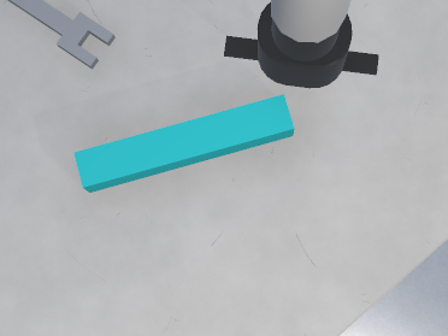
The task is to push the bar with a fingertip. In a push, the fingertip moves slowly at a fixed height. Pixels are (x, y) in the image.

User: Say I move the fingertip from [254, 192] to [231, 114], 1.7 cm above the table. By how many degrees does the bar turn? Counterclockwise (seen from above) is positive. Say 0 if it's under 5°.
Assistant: 22
